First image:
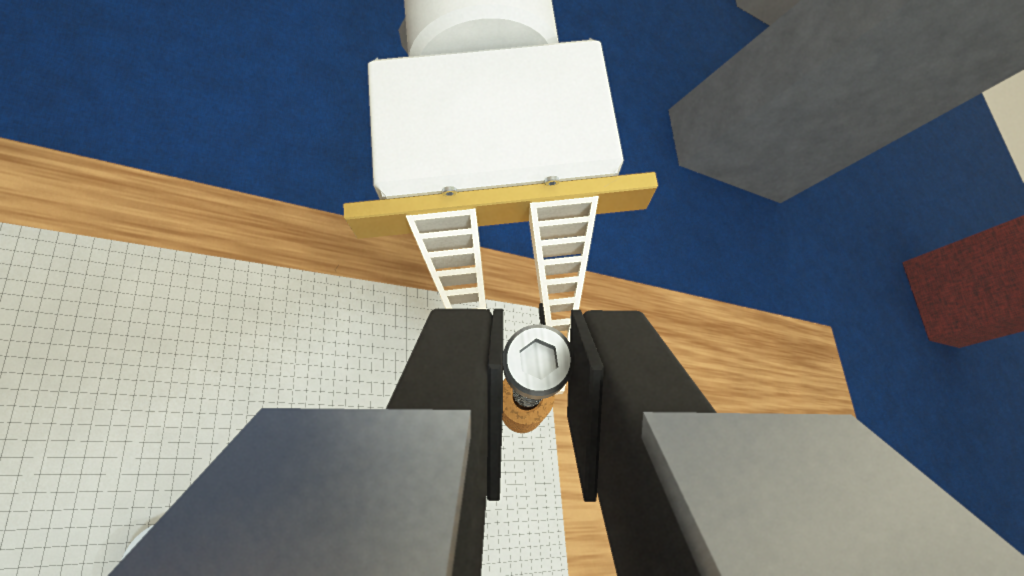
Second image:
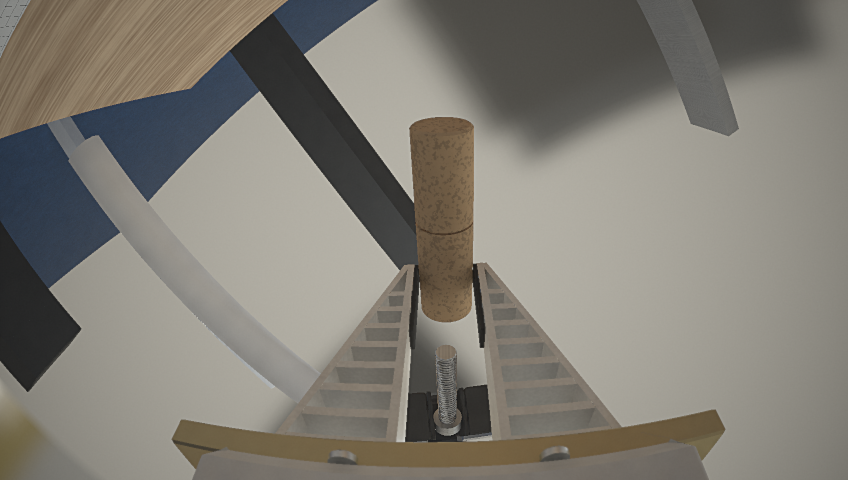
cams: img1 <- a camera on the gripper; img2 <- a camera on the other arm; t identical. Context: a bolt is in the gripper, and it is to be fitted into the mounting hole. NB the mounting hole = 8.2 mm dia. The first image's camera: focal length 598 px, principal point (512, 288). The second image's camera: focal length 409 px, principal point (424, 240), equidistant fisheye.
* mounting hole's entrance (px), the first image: (526, 395)
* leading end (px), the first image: (528, 391)
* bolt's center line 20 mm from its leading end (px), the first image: (531, 381)
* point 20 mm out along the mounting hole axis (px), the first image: (529, 387)
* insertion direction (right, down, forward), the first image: [-0.01, 0.28, 0.96]
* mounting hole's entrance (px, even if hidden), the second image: (446, 305)
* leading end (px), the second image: (445, 351)
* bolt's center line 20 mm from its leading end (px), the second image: (446, 385)
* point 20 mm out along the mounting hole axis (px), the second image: (447, 347)
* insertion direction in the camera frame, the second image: [-0.05, -0.85, -0.53]
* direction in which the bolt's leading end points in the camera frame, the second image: [-0.05, -0.85, -0.53]
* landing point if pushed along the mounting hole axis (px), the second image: (444, 302)
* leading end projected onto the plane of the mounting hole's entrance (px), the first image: (525, 400)
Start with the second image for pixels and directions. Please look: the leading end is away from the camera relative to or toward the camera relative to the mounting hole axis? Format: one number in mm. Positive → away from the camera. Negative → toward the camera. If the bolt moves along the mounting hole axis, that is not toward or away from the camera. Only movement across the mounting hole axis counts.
+1.3
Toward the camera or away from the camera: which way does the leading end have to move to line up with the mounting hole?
toward
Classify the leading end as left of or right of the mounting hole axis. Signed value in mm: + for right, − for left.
-0.5
